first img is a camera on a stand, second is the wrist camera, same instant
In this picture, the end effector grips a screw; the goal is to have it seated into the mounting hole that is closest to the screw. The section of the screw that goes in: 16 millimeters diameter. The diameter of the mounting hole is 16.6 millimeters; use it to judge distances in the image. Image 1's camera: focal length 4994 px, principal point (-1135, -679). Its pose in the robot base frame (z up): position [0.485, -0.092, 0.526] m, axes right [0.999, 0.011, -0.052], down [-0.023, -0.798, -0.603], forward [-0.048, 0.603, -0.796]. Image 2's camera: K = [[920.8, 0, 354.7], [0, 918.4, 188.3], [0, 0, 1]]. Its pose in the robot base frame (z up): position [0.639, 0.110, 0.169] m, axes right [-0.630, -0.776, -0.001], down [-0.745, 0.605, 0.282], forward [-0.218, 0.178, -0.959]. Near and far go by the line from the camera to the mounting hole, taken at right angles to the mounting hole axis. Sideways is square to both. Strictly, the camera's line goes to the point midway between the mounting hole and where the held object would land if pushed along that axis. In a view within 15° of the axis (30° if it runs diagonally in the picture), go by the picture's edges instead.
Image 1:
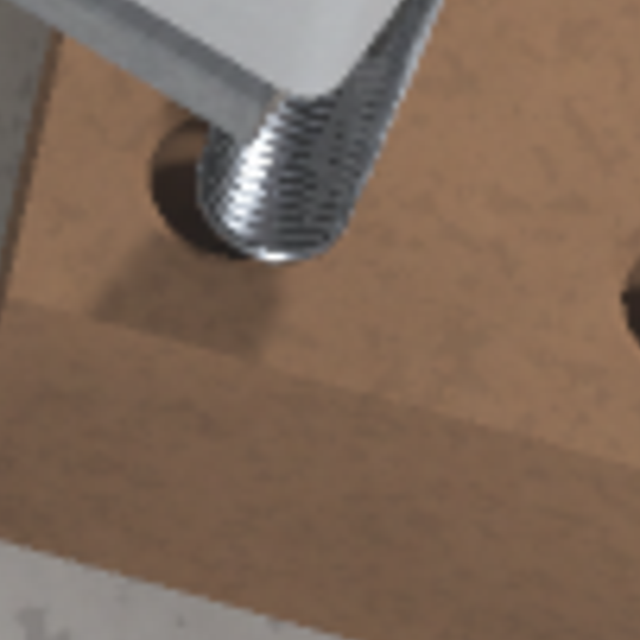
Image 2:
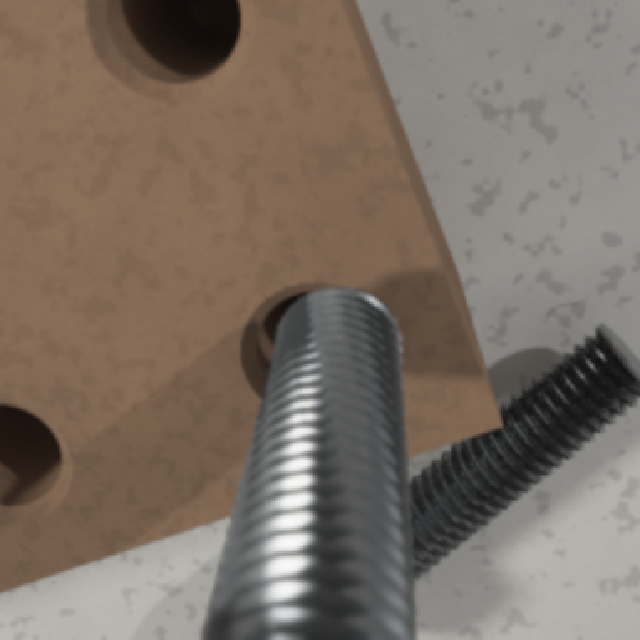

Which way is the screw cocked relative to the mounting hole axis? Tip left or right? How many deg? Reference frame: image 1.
0 deg
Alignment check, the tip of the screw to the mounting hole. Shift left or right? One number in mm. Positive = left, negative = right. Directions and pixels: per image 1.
4.2
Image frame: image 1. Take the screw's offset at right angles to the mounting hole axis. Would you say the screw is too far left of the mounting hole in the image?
No
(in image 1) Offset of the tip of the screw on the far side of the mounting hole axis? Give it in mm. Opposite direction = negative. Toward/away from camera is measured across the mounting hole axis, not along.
-4.3
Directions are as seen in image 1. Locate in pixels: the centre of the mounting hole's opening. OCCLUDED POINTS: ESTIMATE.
(232, 176)
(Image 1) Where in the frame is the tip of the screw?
(271, 195)
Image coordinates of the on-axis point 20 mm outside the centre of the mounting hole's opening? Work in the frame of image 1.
(266, 83)
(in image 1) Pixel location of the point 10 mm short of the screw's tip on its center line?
(290, 147)
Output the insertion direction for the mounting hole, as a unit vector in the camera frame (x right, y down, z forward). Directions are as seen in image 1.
[0.05, 0.60, 0.80]
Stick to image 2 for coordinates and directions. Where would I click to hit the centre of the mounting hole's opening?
(316, 353)
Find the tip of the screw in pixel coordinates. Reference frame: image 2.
(339, 341)
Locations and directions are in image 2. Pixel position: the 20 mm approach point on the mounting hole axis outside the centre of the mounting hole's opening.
(309, 433)
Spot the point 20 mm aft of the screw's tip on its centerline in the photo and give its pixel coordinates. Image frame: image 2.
(331, 425)
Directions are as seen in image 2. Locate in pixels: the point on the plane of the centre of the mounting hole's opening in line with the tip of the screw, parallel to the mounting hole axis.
(340, 319)
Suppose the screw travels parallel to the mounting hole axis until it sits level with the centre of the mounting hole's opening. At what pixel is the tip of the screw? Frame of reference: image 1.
(260, 226)
